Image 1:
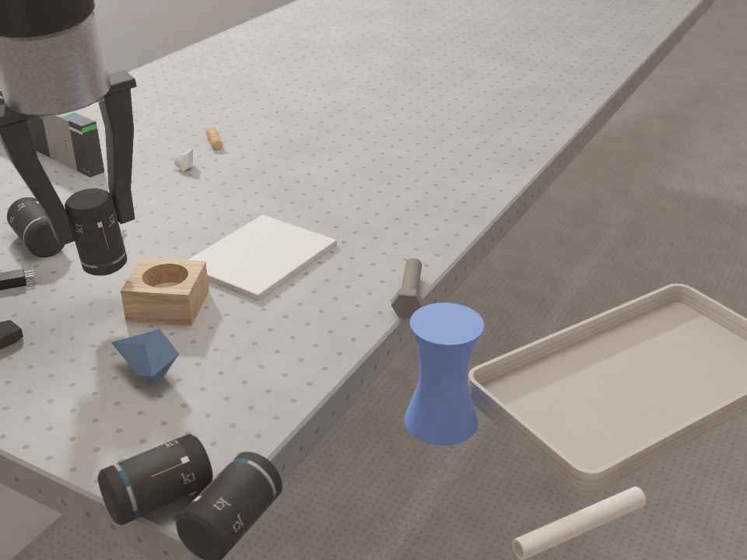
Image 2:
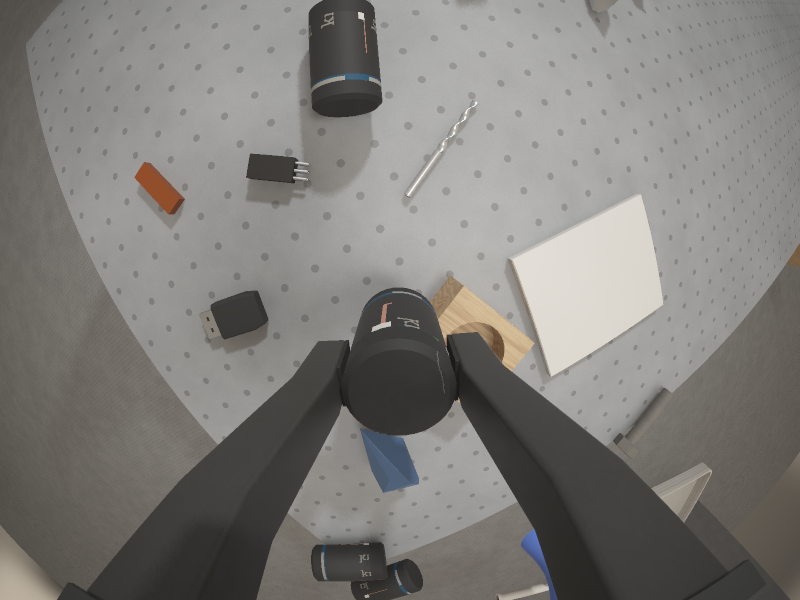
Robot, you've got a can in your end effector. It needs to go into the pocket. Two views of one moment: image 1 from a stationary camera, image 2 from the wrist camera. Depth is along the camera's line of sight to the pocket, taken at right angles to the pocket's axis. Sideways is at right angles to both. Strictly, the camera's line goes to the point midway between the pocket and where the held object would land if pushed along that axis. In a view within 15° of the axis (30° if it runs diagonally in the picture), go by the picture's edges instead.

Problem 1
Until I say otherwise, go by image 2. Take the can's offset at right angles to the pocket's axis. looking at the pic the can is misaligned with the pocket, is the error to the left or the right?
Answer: to the left

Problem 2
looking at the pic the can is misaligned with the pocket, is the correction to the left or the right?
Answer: to the right

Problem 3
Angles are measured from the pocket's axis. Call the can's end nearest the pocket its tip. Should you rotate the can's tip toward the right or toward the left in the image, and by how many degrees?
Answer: Toward the left, 5°

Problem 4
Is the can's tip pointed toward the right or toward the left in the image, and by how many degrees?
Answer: Toward the right, 5°

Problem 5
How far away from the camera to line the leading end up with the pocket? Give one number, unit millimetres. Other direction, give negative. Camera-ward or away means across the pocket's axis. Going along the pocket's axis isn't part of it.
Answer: 33.4

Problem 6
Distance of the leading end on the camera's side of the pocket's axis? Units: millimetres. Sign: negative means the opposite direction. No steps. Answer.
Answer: 33.4
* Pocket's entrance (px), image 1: (165, 275)
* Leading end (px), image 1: (105, 264)
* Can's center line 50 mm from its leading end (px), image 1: (88, 202)
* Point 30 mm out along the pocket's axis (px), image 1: (160, 237)
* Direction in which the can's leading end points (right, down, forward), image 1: [0.05, 0.80, 0.59]
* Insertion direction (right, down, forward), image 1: [0.00, 0.85, 0.53]
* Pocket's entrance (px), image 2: (472, 354)
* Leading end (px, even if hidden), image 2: (398, 323)
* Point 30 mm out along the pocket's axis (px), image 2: (494, 386)
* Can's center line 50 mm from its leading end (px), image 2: (399, 390)
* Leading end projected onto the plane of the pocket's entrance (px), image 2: (396, 316)
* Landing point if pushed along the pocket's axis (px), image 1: (107, 275)
